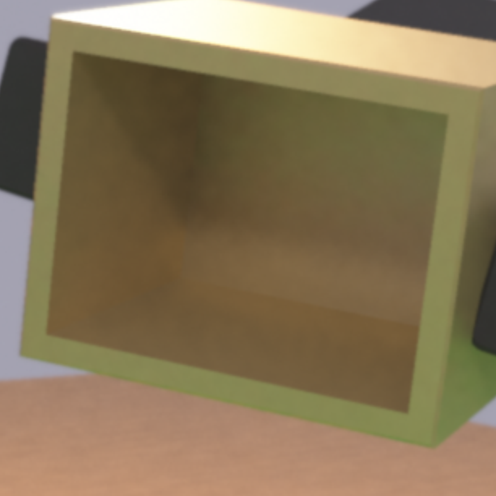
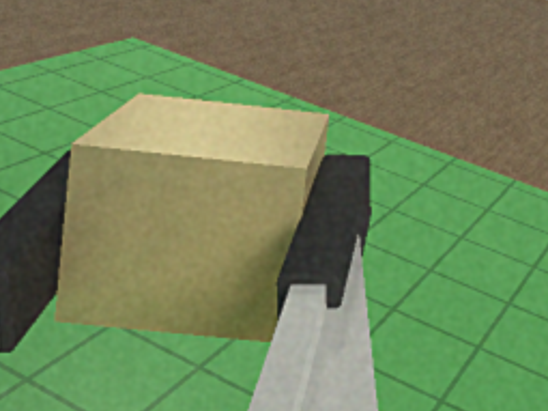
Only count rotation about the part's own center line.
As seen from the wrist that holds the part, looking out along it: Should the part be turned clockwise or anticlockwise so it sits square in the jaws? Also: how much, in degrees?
6 degrees anticlockwise
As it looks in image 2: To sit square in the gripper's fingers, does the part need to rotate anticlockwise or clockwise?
Anticlockwise
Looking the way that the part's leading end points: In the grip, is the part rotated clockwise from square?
Yes
